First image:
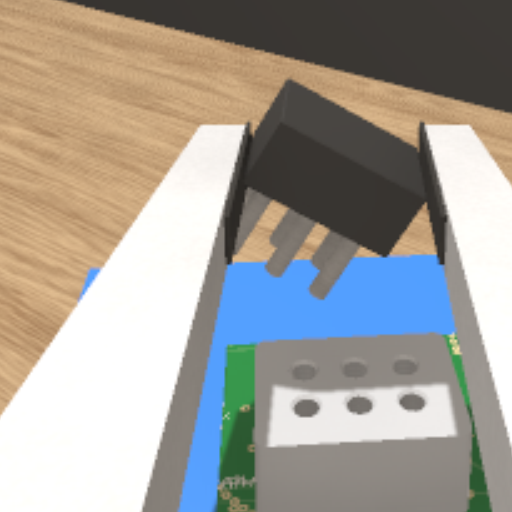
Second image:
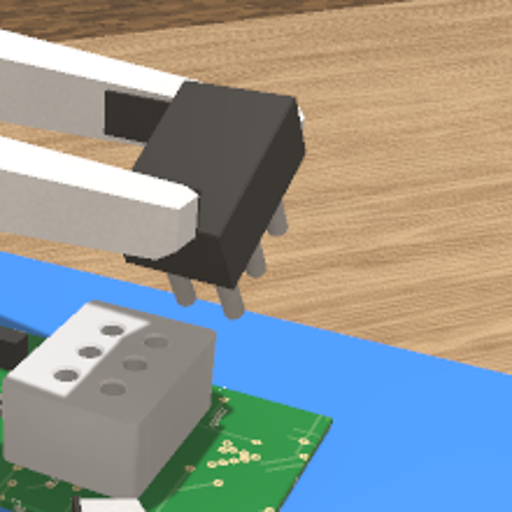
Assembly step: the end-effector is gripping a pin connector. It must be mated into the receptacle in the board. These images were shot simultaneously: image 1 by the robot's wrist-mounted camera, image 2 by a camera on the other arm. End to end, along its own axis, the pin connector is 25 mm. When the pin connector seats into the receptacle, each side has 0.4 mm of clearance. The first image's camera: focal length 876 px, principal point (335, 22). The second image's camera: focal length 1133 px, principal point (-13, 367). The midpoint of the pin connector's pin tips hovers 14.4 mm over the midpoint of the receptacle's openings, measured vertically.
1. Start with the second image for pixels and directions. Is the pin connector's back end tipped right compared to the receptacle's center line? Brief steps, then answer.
Lower end at (232, 263)
20 mm back along its center line: (207, 179)
If it were straight, that would be at (244, 139)
The difference has a component of 35.5 px left
At about 7.16 px/mm, that's 35.5 / 7.16 = 5.0 mm
Its back end leans asin(5.0 / 20) = 14° that way, so its lower end points right
Answer: no
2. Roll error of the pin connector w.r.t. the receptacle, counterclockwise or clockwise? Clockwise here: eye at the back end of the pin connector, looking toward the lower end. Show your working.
Across its lower end, its midline runs from (202, 256) to (263, 270)
Matched to the receptacle, that would run from (201, 258) to (264, 268)
So it's rolled about 4° clockwise
Answer: clockwise
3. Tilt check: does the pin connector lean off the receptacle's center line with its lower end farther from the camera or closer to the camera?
farther
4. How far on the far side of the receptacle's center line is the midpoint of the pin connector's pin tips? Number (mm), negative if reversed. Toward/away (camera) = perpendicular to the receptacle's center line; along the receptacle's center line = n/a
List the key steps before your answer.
The second image: lower end at (232, 263), receptacle at (112, 356)
The first image: lower end at (275, 256), receptacle at (357, 384)
Let g be the gap along the axis, d the offset away from the second image's camera, and s the offset to the right in the second image
s ≈ 17.5 mm
In the second image it looks 15.0 mm out along the axis: 0.86 g + 0.52 d - 0.03 s = 15.0
In the first image it looks -13.6 mm across the axis (right is positive): -0.88 d - 0.47 s = -13.6
Solving: g = 14.4 mm, d = 6.1 mm
Answer: 6.1
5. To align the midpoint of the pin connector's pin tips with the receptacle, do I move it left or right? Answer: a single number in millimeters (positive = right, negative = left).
-17.5
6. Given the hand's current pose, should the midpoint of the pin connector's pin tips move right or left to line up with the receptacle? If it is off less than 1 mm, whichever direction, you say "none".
left
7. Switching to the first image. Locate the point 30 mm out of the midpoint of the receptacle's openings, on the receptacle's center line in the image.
(358, 210)
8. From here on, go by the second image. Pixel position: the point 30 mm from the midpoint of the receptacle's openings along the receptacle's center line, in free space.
(118, 179)
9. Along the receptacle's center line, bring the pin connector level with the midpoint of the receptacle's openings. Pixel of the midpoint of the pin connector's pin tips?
(224, 344)
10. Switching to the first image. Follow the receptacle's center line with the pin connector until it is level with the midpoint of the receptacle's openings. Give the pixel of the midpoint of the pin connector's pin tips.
(277, 331)
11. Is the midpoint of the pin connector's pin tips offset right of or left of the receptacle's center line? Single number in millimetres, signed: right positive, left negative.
-12.8
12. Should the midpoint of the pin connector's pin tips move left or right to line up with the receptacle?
right
